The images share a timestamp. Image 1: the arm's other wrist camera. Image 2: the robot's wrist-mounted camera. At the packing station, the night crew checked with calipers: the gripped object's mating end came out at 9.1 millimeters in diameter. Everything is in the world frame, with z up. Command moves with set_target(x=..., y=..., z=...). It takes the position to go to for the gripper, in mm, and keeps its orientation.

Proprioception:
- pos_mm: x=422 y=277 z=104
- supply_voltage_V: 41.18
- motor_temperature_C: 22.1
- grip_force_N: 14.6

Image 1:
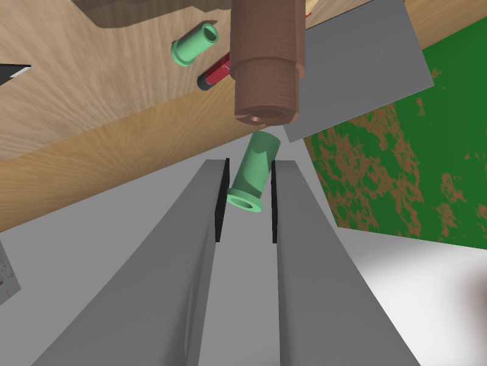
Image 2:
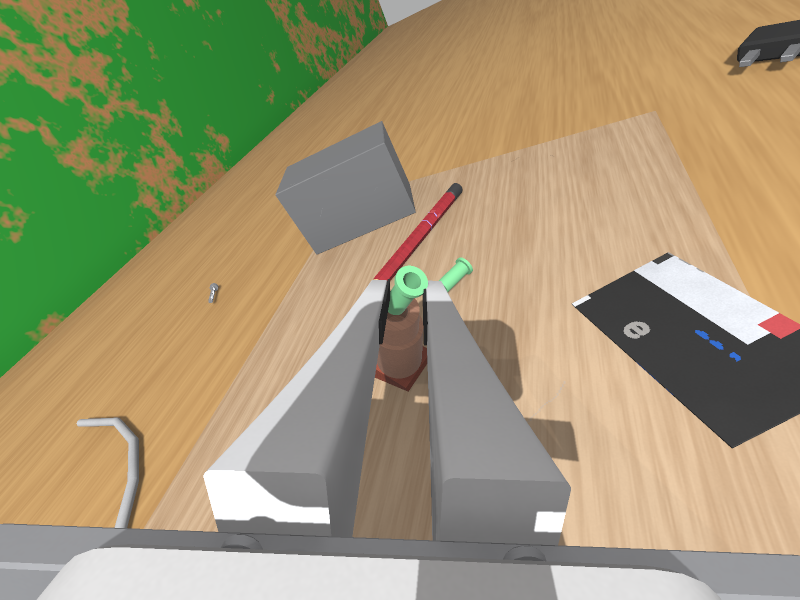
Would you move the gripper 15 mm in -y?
set_target(x=422, y=262, z=104)

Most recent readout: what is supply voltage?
41.18 V
